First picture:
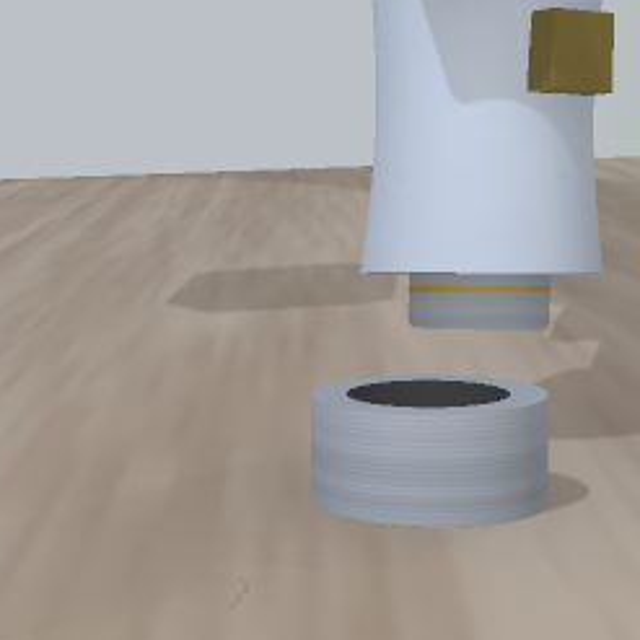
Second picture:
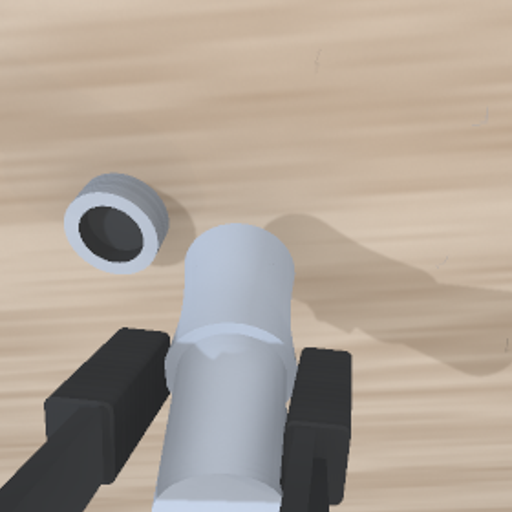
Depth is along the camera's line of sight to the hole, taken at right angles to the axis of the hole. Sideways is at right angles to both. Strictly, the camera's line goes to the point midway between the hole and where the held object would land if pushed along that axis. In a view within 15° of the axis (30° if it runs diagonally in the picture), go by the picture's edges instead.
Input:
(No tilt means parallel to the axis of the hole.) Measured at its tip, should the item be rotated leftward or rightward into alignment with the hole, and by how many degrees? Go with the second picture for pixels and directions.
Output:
Rightward, 7°
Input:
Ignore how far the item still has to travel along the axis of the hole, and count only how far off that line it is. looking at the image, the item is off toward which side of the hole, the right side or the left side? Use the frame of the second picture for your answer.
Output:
the right side
